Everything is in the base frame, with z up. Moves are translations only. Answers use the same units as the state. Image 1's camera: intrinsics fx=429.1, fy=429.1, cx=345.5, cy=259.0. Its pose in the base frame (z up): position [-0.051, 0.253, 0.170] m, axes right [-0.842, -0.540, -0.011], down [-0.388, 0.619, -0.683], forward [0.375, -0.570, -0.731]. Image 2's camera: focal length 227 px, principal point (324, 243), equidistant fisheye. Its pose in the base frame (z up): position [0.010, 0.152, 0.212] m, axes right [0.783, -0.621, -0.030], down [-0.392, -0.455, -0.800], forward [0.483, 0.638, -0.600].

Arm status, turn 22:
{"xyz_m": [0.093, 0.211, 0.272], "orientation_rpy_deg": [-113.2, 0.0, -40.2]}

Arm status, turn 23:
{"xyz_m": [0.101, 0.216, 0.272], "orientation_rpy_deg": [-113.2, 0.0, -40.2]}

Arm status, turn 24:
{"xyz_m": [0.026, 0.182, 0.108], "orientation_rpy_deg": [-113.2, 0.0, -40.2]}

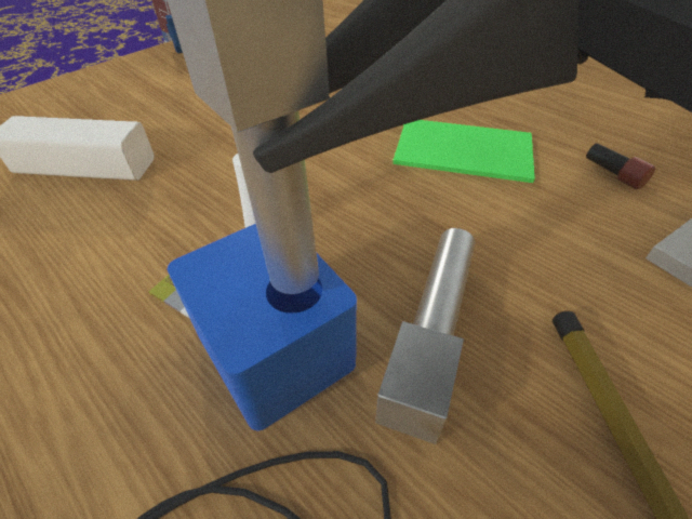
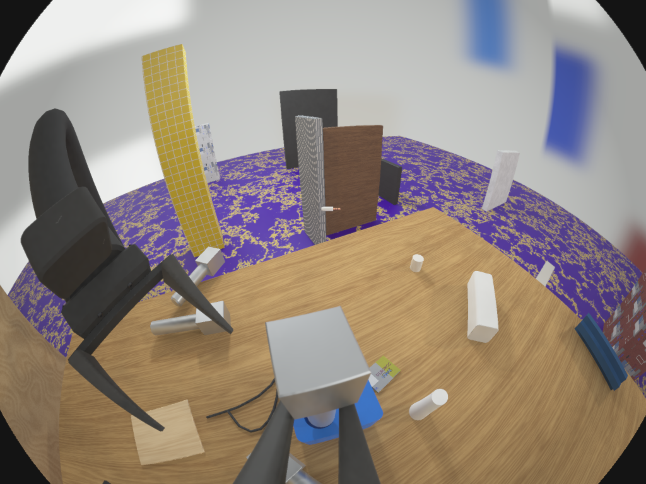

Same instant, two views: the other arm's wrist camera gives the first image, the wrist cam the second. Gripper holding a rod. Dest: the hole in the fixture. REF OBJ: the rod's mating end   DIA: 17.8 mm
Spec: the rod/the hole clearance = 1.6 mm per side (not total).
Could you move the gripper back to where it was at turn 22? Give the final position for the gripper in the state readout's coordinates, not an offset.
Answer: [0.093, 0.211, 0.272]
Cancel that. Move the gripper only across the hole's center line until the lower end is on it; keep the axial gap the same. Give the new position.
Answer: [0.026, 0.184, 0.108]
